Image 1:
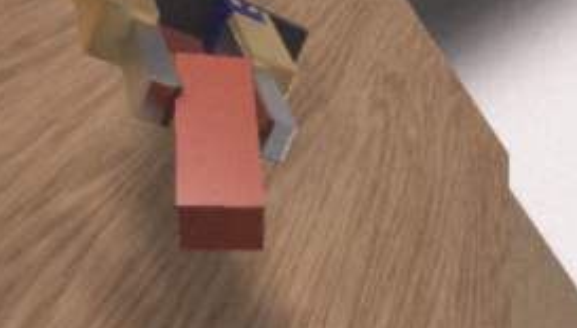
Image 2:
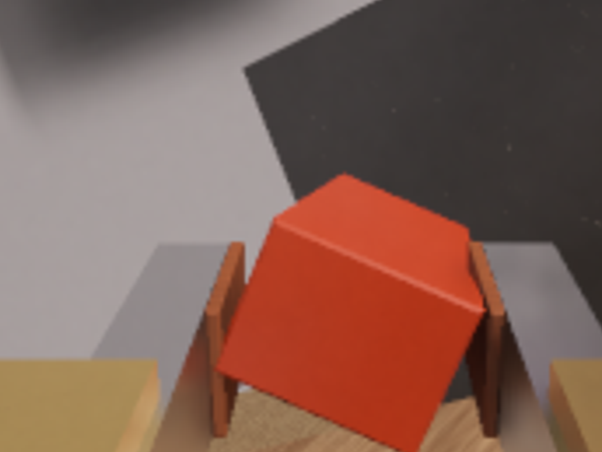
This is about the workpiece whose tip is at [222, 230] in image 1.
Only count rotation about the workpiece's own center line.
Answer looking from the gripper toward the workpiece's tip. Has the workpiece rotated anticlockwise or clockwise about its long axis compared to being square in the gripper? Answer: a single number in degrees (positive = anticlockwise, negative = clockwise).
-23.2

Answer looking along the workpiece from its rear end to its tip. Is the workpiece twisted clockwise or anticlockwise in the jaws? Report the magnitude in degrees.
Clockwise, 23.2°

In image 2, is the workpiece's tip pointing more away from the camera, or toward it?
Away

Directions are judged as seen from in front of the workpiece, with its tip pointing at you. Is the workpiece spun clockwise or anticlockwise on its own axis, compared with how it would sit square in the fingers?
Anticlockwise

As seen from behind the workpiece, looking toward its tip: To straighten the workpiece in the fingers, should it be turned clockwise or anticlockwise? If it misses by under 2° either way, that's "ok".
Anticlockwise
